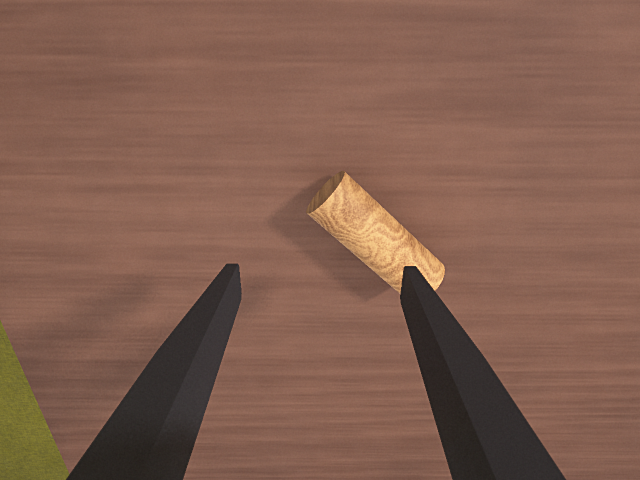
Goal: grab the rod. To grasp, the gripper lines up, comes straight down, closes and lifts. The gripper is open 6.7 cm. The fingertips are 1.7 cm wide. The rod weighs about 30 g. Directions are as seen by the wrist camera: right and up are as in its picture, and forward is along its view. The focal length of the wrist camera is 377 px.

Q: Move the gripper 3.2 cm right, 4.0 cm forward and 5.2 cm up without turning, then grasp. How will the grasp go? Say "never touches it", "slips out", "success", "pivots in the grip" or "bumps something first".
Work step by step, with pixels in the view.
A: Open fingertips: (318, 171) and (447, 173)
Their height above the table: 0.7 cm
Way in: clear.
The fingers overlap it by 2.2 cm from their tips.
They meet a corner or a slope.
That's too steep for friction to hold.
Answer: slips out
